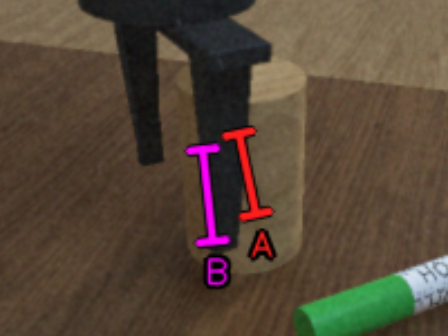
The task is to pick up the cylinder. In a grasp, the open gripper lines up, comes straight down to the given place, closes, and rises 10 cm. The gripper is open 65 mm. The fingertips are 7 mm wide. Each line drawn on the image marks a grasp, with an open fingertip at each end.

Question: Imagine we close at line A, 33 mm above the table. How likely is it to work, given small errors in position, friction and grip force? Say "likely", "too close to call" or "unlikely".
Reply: likely
